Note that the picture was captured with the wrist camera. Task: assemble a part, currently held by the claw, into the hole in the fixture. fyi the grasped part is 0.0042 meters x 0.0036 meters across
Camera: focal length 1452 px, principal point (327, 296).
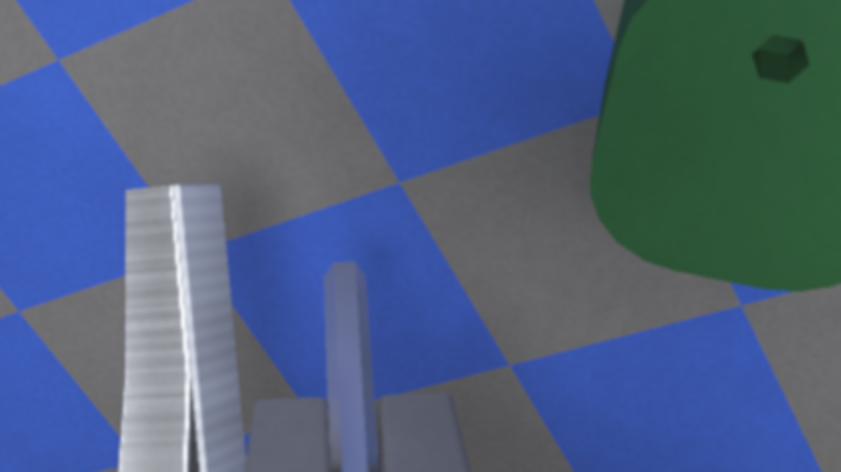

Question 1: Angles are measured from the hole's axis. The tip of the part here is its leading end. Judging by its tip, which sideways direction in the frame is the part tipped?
Left
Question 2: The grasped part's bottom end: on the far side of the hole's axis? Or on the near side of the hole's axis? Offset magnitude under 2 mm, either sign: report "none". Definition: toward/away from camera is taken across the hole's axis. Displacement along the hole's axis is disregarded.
Far side
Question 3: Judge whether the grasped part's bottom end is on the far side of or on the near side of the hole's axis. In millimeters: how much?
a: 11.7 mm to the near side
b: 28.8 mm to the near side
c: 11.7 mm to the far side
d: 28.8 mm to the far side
d
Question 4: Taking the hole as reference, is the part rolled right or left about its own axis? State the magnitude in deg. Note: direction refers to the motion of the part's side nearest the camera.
Left, 6°
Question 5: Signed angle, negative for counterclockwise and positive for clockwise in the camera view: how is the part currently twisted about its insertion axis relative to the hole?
-6°
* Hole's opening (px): (780, 59)
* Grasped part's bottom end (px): (344, 274)
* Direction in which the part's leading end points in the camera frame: [-0.02, -0.65, 0.76]
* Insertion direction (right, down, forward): [0.23, -0.63, 0.74]
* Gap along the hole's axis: 5.8 mm
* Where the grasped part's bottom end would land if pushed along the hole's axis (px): (356, 239)
